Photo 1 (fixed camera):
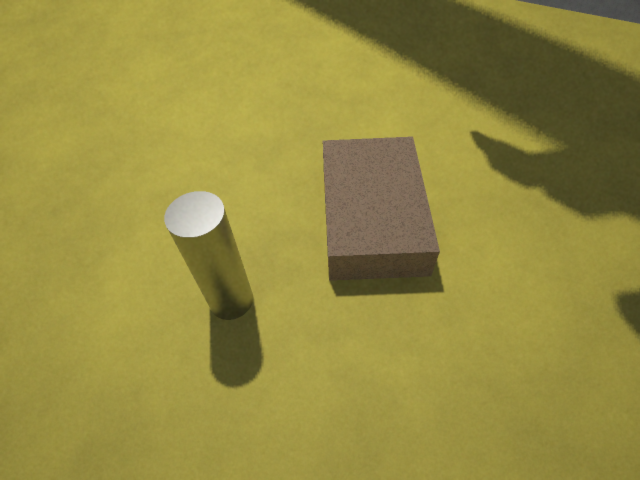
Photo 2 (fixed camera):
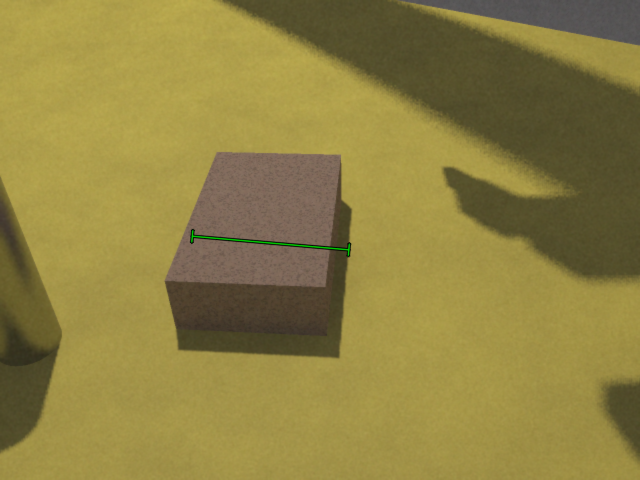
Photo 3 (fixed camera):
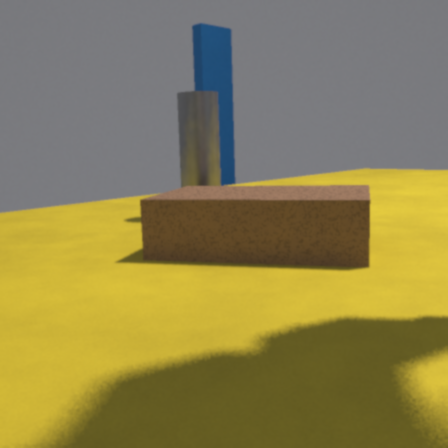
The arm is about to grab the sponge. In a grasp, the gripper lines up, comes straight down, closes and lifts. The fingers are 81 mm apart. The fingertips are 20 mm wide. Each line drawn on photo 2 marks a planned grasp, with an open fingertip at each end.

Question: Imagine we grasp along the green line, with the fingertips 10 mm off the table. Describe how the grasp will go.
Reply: It's held firmly, and lifts cleanly.

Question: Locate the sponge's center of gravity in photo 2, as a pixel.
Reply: (265, 234)
